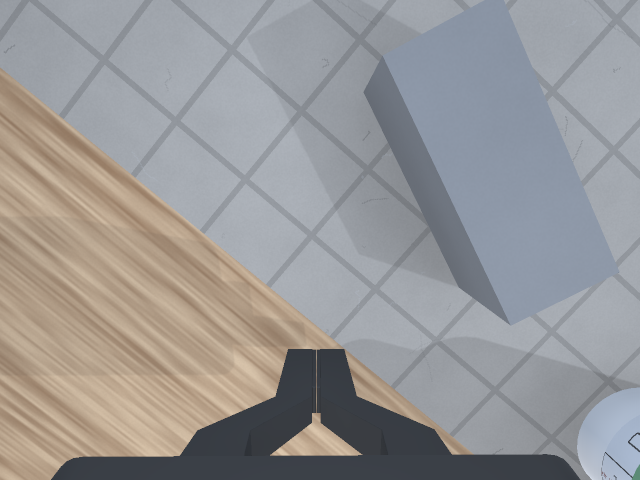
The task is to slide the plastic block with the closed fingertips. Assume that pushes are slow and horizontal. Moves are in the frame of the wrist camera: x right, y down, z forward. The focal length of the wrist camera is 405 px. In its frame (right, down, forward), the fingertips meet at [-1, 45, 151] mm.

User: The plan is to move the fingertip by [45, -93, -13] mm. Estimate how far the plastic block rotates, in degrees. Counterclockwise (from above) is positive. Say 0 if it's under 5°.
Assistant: -20
